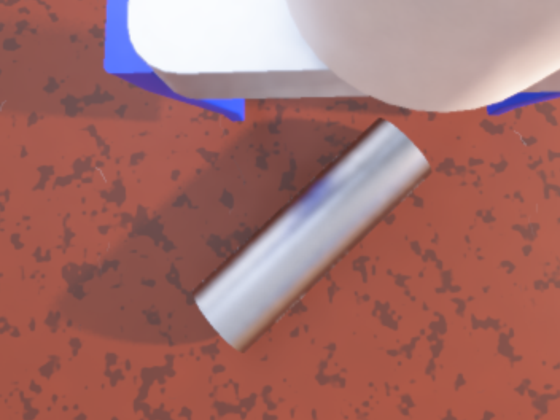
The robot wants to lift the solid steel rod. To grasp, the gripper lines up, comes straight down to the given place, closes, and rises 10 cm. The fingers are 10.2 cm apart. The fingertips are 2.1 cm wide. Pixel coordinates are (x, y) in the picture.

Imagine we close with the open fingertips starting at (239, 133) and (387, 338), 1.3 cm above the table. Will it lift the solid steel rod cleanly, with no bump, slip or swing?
Yes.
